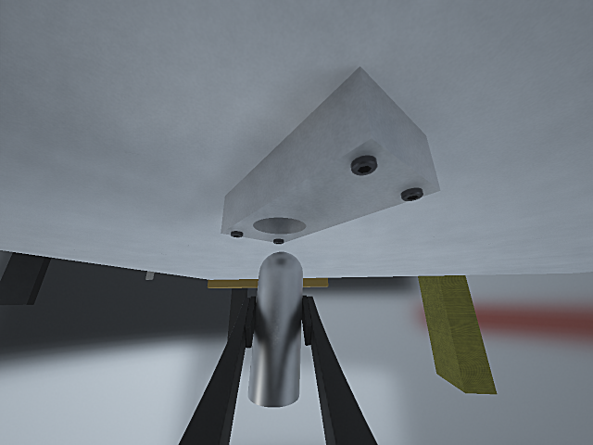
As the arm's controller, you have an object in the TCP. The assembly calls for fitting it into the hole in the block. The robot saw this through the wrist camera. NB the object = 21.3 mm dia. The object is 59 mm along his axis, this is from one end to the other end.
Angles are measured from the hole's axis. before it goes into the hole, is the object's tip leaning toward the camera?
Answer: yes
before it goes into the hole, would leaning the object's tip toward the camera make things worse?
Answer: yes
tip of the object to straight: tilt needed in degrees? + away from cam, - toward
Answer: +2°
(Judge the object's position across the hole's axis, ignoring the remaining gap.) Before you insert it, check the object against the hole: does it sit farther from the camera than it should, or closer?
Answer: Farther
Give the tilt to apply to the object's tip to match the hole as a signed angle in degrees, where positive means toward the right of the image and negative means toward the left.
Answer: -3°
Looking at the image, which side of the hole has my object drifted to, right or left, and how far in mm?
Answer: Right, 1.4 mm
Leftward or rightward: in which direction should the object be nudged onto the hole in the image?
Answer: Leftward
